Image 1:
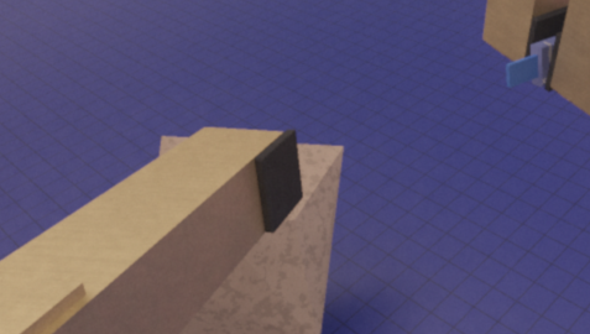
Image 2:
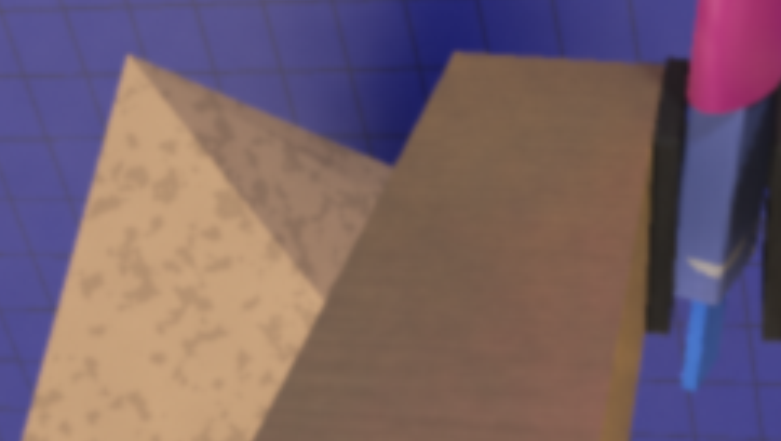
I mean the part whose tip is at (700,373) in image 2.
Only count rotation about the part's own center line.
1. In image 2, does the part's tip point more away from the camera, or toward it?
away
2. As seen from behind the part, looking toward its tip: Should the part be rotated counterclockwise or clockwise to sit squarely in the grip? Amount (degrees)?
16° counterclockwise
